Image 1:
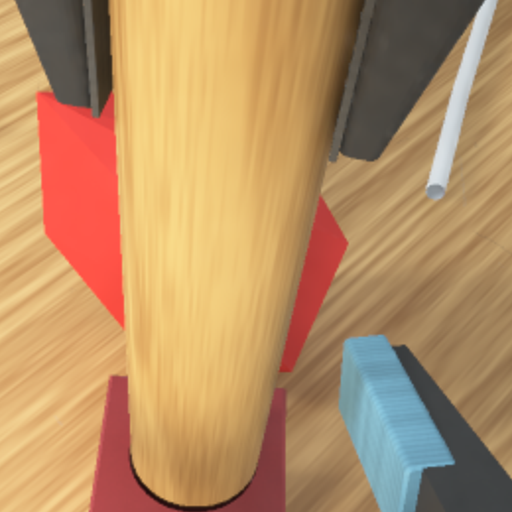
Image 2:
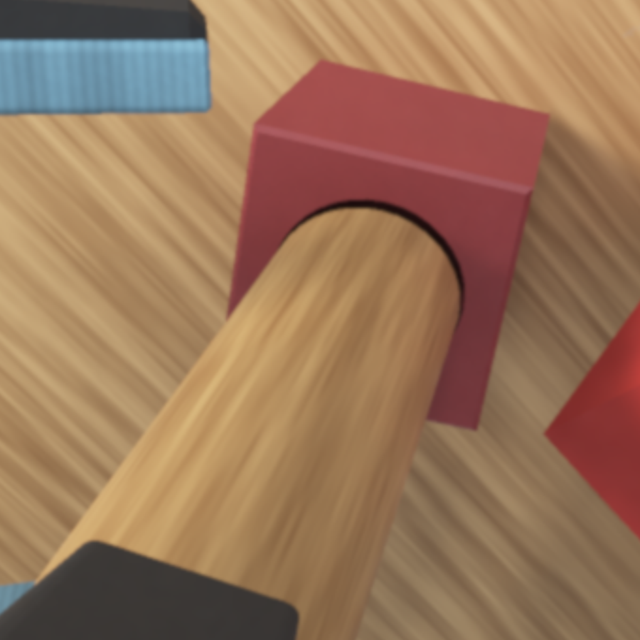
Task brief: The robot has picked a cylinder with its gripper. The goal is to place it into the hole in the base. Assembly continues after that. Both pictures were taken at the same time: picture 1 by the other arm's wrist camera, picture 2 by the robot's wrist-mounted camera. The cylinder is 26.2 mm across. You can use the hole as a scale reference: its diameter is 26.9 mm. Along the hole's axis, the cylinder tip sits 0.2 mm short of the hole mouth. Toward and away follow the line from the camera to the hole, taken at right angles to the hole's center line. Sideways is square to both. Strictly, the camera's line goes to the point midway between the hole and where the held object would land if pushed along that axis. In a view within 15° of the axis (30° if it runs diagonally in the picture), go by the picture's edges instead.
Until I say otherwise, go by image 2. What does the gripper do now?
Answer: It's lined up and straight, so guide it straight in.
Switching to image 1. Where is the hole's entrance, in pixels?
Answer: [193, 454]
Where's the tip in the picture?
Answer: [194, 454]
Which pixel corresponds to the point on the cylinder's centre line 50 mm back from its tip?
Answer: [209, 290]
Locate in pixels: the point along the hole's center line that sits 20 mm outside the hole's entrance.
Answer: [198, 400]
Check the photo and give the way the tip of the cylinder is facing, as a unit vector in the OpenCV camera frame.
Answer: [-0.05, 0.52, 0.85]
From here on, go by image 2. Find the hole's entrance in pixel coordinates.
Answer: [368, 289]
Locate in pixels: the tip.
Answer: [367, 290]
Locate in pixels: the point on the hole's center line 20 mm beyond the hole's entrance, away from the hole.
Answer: [335, 355]
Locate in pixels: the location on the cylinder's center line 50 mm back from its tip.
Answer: [263, 496]
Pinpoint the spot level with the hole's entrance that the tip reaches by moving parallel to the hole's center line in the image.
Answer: [368, 290]
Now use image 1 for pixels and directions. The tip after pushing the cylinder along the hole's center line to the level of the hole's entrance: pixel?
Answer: [194, 454]
